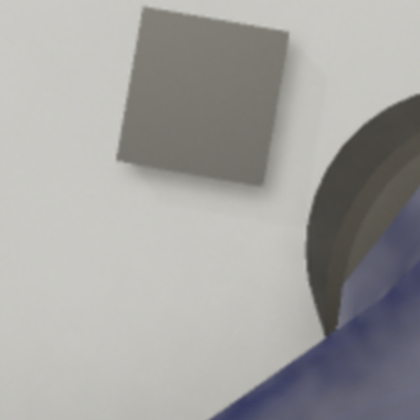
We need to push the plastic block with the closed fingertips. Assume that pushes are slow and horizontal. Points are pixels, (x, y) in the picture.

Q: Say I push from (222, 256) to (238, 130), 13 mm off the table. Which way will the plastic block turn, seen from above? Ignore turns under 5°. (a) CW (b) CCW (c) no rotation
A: b

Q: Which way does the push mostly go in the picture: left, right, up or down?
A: up
